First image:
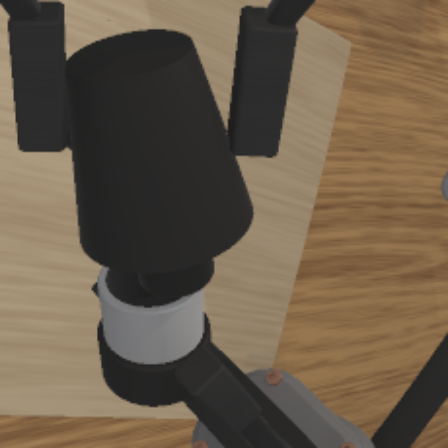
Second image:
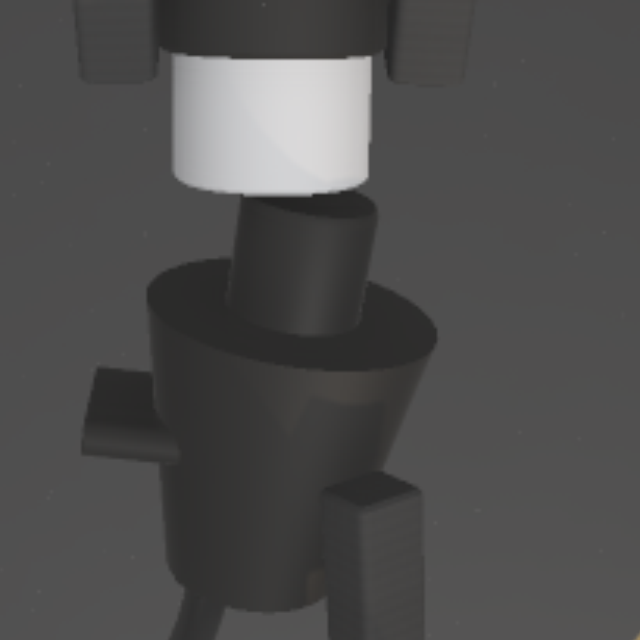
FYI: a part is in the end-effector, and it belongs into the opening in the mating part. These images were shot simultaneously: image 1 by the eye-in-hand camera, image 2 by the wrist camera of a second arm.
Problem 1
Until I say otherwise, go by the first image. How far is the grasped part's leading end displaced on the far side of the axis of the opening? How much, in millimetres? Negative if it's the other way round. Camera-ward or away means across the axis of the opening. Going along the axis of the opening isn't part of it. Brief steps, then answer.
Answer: The first image: leading end at (177, 275), opening at (150, 276)
The second image: leading end at (311, 196), opening at (271, 176)
Let g be the gap along the axis, d the offset away from the first image's camera, and s the offset to the right in the first image
s ≈ 5.3 mm
In the first image it looks 0.0 mm out along the axis: 0.76 g + 0.65 d - 0.01 s = 0.0
In the second image it looks 4.3 mm across the axis (right is positive): -0.83 d + 0.56 s = 4.3
Solving: g = 1.4 mm, d = -1.6 mm
Final answer: -1.6
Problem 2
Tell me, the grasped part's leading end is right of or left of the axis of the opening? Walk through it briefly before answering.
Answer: Leading end at (177, 275), opening at (150, 276)
Gap along the axis ≈ 1.5 mm
Pushed straight in, it lands at (177, 280)
Its miss has a component of 27.0 px right
Scale that way ≈ 5.15 px/mm
Offset = 27.0 / 5.15 = 5.2 mm
Final answer: Right
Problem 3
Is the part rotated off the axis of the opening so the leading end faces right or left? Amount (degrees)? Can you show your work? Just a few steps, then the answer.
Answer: Leading end at (177, 275)
30 mm back along its center line: (147, 139)
If it were straight, that would be at (171, 142)
The difference has a component of 23.3 px left
At about 5.94 px/mm, that's 23.3 / 5.94 = 3.9 mm
Its back end leans asin(3.9 / 30) = 7° that way, so its leading end points right
Final answer: 7° right
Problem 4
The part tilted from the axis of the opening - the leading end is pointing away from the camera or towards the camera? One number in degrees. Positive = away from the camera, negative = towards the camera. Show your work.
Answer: If it were straight, the part would be seen about 49° from end-on
It's seen about 53° from end-on
Its back end leans 53 - 49 = 4° away from the camera, so its leading end points towards the camera
Final answer: -4
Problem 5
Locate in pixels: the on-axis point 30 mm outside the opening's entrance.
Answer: (140, 146)
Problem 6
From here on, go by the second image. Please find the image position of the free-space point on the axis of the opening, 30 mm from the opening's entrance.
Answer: (267, 431)
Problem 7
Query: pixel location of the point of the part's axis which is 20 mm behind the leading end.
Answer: (283, 366)
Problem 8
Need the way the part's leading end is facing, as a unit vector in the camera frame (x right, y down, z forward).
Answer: [0.13, -0.81, -0.58]
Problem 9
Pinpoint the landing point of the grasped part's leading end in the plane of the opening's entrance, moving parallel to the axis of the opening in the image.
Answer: (311, 183)
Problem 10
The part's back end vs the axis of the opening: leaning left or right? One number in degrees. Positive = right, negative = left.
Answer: -8
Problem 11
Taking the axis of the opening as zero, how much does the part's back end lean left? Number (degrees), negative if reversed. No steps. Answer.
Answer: 8
